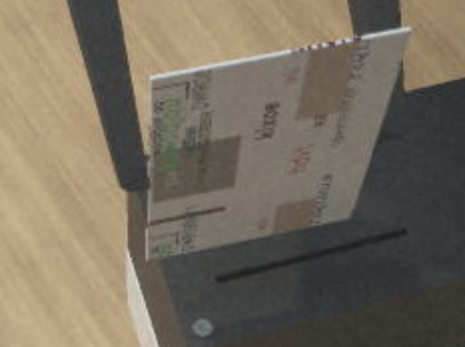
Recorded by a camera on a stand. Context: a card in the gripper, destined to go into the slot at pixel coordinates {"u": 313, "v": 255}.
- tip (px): [249, 238]
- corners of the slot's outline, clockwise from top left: [218, 276], [404, 228], [406, 233], [220, 282]
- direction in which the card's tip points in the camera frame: [-0.04, 0.41, 0.91]
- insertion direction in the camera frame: [-0.04, 0.45, 0.89]
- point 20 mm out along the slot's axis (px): [321, 220]
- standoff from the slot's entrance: 20.5 mm
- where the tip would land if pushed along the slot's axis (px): [244, 273]

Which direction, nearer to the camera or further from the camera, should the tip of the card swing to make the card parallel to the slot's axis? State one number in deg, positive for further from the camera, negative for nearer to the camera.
-2

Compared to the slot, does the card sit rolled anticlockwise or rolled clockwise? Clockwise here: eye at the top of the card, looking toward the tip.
clockwise

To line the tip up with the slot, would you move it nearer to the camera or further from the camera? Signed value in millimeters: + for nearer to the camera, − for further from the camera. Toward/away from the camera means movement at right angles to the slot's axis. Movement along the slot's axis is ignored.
-9.6

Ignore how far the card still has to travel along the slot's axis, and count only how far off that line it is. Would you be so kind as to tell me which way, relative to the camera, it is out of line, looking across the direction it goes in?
Toward the camera

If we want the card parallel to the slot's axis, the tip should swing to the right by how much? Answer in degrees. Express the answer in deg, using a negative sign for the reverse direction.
1

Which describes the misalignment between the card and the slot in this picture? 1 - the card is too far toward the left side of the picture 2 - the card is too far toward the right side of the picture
1

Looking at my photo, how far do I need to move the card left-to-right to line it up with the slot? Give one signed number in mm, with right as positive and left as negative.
+17.3 mm
